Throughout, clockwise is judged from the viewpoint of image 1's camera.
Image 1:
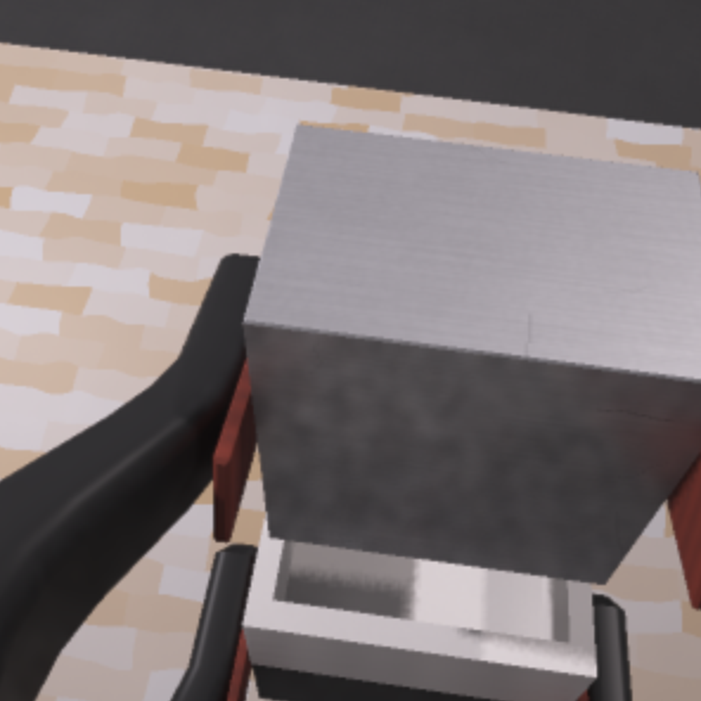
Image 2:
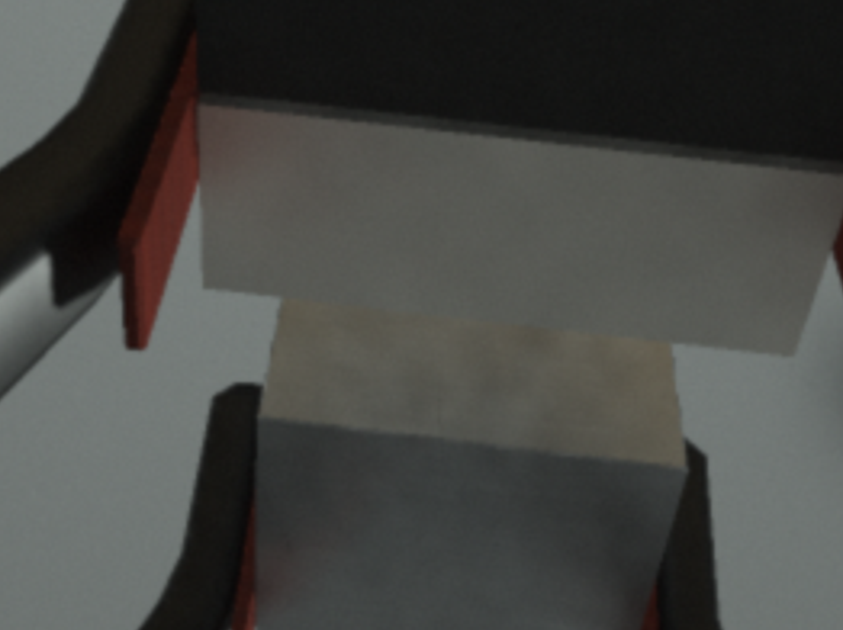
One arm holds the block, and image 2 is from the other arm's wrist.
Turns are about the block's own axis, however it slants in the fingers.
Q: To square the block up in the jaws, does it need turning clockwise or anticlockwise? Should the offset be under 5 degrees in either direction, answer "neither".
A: neither
